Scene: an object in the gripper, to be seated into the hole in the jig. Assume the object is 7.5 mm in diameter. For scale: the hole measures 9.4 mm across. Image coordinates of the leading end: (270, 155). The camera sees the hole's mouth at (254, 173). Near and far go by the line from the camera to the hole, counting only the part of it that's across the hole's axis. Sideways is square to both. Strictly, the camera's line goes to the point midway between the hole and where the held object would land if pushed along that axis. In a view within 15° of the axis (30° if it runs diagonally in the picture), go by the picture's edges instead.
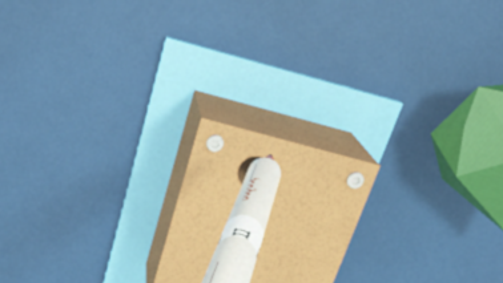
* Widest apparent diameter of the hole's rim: 34 px
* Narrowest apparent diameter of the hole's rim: 31 px
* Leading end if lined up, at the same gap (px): (267, 208)
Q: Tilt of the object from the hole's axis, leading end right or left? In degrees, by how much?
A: 12° right
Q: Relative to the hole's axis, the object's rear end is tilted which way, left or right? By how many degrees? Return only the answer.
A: 12° left
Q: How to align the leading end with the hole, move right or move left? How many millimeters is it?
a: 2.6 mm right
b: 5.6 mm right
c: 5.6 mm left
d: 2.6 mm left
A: c
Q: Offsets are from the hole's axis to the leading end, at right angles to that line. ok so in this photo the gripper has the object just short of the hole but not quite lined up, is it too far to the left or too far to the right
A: too far to the right
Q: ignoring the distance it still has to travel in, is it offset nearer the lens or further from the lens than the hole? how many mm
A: nearer the lens, 12.1 mm
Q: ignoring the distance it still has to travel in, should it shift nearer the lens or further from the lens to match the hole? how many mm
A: further from the lens, 12.1 mm
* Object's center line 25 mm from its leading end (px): (259, 186)
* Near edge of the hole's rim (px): (247, 158)
